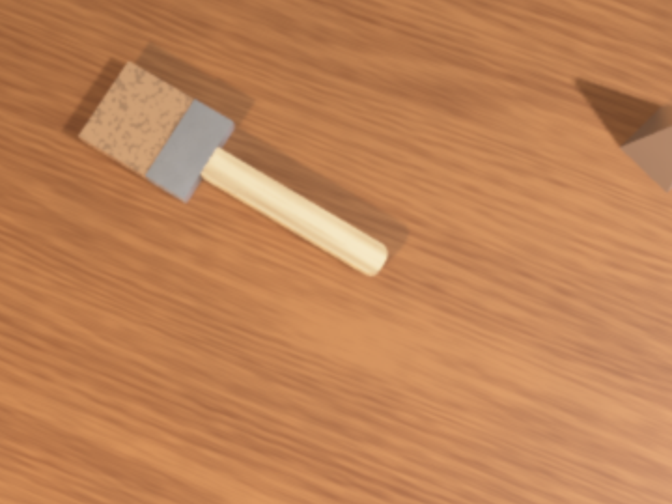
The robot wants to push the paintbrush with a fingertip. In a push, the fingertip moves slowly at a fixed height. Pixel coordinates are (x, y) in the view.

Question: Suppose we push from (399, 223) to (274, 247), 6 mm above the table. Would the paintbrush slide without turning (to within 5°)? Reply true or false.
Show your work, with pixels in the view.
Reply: In the view, it goes mostly left.
The center of mass is at (210, 162).
The push's line passes below the center of mass.
Pushing left, below the center of mass, turns it clockwise.
Answer: false
